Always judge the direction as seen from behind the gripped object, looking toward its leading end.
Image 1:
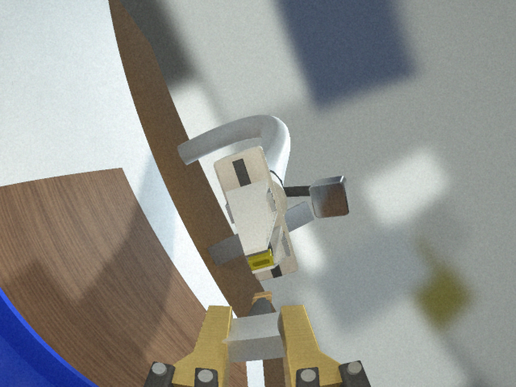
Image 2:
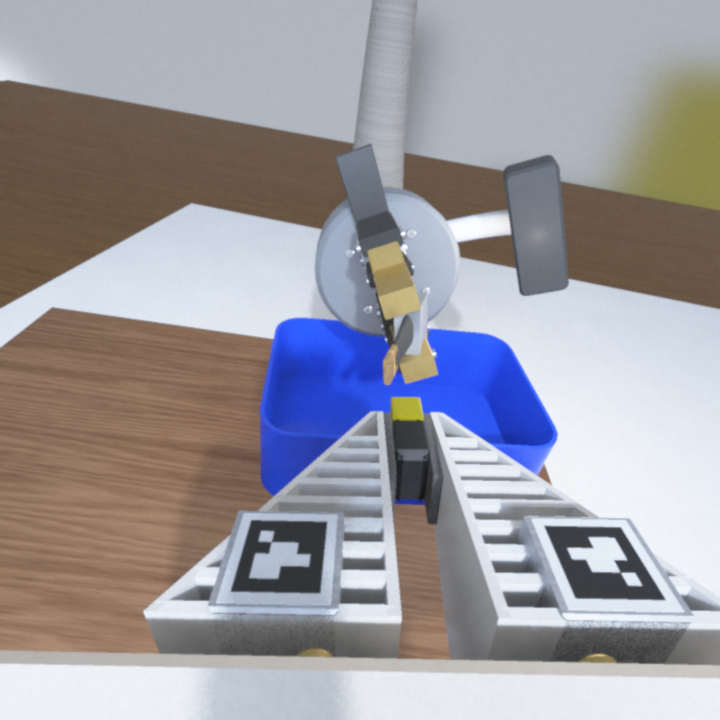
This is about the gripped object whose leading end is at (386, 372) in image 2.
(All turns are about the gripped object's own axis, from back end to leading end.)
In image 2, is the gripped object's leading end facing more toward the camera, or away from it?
toward

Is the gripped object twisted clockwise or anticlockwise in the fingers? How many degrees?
anticlockwise, 13°
